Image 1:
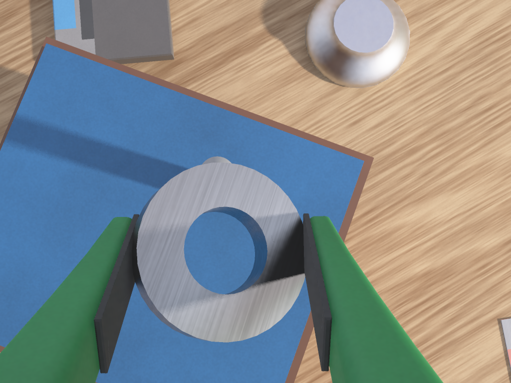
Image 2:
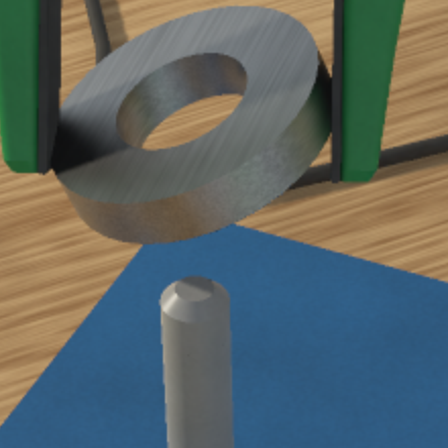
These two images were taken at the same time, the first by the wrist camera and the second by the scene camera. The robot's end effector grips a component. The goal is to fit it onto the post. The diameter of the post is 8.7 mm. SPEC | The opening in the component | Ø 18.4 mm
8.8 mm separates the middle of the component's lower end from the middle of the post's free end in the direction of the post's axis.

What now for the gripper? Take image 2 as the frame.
Swing the component's top 20° right and 2° to the far side, pivoting on its leading end. Shift the component 1.89 cm to the near side. Then slide it straight on.
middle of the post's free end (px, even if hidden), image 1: [216, 173]
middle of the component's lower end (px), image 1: [216, 253]
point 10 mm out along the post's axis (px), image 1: [214, 166]
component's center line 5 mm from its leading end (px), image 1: [223, 251]
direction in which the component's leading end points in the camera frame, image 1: [-0.36, 0.18, 0.92]
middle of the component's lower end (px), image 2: [202, 142]
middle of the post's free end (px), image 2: [194, 288]
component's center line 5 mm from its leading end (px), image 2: [187, 113]
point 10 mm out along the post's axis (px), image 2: [191, 225]
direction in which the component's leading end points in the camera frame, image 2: [0.39, 0.76, 0.52]
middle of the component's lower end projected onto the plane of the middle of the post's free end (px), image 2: [204, 196]
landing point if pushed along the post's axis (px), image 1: [217, 253]
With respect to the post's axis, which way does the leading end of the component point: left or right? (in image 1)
left
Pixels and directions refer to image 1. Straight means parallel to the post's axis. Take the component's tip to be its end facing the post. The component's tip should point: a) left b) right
b
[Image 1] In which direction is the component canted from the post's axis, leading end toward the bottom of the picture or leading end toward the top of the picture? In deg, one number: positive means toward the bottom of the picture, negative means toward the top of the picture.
4
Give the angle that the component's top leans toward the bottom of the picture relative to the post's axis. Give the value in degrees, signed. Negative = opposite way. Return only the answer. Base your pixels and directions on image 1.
-4
